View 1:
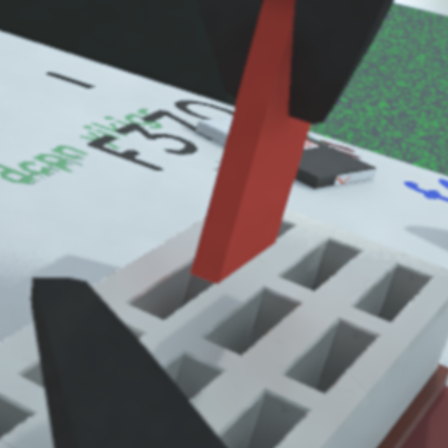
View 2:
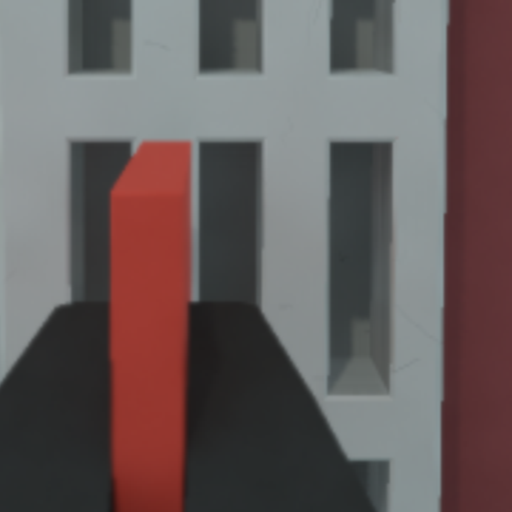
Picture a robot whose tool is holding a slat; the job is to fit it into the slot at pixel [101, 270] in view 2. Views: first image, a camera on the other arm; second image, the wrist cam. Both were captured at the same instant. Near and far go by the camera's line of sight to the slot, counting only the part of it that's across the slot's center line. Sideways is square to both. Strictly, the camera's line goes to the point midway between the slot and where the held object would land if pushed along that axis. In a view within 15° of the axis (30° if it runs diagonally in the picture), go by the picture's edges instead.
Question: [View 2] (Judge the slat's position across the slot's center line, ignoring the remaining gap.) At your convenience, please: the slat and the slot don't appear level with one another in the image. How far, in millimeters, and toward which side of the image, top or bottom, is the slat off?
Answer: Toward the top, 2 mm
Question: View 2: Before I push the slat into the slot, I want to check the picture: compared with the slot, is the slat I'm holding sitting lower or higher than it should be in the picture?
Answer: higher
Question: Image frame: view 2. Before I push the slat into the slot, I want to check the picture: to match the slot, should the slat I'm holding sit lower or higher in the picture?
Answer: lower
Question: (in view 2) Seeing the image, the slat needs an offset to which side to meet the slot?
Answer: The left
